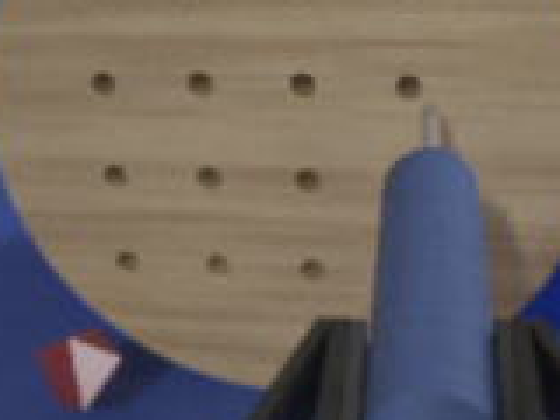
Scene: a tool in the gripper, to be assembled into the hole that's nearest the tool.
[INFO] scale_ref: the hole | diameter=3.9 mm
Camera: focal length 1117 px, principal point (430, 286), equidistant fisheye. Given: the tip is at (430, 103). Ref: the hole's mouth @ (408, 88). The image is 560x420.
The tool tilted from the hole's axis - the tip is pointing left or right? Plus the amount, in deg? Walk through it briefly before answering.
Tip at (430, 103)
50 mm back along its center line: (430, 270)
If it were straight, that would be at (387, 279)
The difference has a component of 39.2 px right
At about 9.74 px/mm, that's 39.2 / 9.74 = 4.0 mm
Its back end leans asin(4.0 / 50) = 5° that way, so its tip points left
Final answer: 5 deg left
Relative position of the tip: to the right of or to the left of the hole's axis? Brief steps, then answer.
Tip at (430, 103), hole at (408, 88)
Gap along the axis ≈ 3.8 mm
Pushed straight in, it lands at (432, 94)
Its miss has a component of 24.9 px right
Scale that way ≈ 6.86 px/mm
Offset = 24.9 / 6.86 = 3.6 mm
Final answer: right
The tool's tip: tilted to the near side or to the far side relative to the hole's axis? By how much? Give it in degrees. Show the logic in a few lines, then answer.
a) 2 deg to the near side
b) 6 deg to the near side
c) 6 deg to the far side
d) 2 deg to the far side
If it were straight, the tool would be seen about 22° from end-on
It's seen about 20° from end-on
Its back end leans 22 - 20 = 2° to the near side, so its tip points to the far side
Final answer: d
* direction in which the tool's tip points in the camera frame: [0.00, -0.49, 0.87]
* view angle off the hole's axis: 21 deg
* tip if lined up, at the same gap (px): (405, 97)
